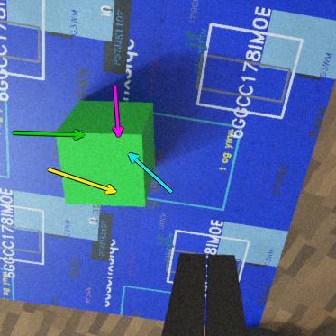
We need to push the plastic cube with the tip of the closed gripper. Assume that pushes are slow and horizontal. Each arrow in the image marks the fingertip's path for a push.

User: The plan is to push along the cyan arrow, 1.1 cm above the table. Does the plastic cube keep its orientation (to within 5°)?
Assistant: Yes
